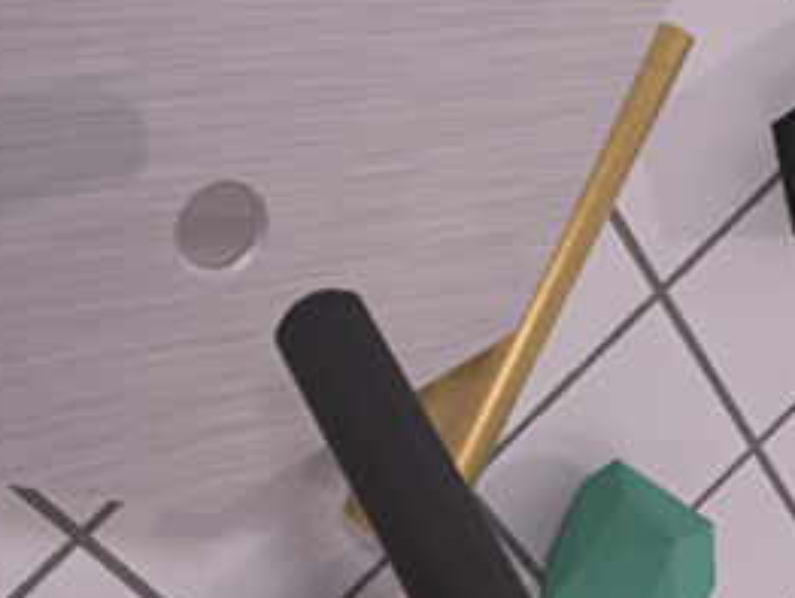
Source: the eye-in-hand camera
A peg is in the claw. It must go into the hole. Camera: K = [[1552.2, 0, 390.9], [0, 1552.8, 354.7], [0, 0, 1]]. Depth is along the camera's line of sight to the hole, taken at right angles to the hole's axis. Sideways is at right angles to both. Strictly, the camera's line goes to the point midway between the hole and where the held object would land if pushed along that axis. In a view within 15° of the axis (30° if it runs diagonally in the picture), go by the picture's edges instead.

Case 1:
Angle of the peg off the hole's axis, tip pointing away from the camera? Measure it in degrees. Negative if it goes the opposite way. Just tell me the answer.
-21
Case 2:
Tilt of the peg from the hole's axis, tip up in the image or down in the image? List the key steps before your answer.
Tip at [313, 312]
30 mm back along its center line: [441, 547]
If it were straight, that would be at [464, 441]
The difference has a component of 98.4 px down in the image
At about 10.66 px/mm, that's 98.4 / 10.66 = 9.2 mm
Its rear end leans asin(9.2 / 30) = 18° that way, so its tip points up in the image
Answer: Up
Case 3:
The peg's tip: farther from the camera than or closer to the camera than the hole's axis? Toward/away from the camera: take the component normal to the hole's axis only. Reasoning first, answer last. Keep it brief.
Tip at [313, 312], hole at [221, 230]
Gap along the axis ≈ 25.4 mm
Pushed straight in, it lands at [215, 228]
Its miss has a component of 6.1 px closer to the camera
Scale that way ≈ 7.21 px/mm
Offset = 6.1 / 7.21 = 0.8 mm
Answer: Closer
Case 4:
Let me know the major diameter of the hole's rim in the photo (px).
89
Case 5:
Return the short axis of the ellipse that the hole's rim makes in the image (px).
76
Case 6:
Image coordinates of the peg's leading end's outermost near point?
[295, 302]
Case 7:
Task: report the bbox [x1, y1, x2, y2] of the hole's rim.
[180, 188, 261, 272]
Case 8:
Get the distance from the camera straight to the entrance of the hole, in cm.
18.6 cm
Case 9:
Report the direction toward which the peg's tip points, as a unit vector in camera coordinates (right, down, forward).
[-0.44, -0.77, 0.46]
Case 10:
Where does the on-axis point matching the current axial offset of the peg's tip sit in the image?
[319, 314]
